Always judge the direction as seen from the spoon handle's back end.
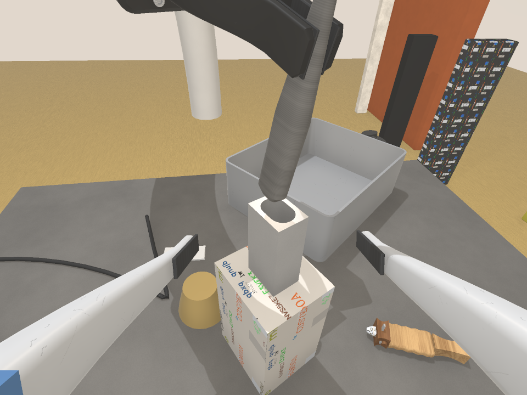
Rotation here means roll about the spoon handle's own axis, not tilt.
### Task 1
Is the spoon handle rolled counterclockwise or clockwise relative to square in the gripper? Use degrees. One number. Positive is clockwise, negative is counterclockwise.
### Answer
1
